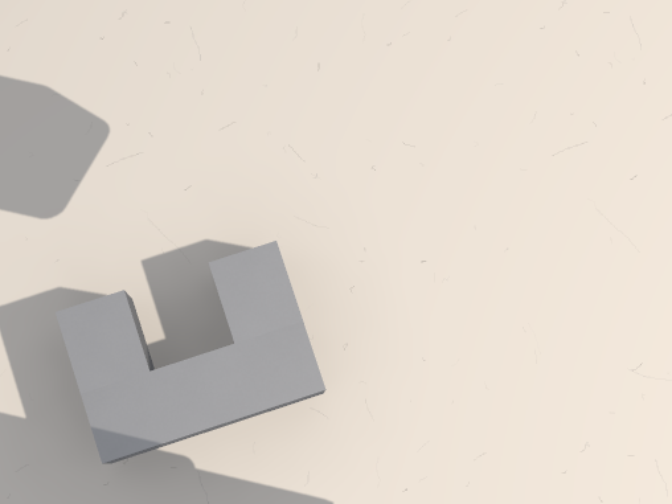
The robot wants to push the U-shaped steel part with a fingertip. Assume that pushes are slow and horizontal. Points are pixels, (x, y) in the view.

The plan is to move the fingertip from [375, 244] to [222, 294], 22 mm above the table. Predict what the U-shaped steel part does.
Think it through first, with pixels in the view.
In the view, it goes mostly left.
The center of mass is at [195, 362].
The push's line passes above the center of mass.
Pushing left, above the center of mass, turns it counterclockwise.
Answer: It slides, and turns counterclockwise by about 20° (seen from above).
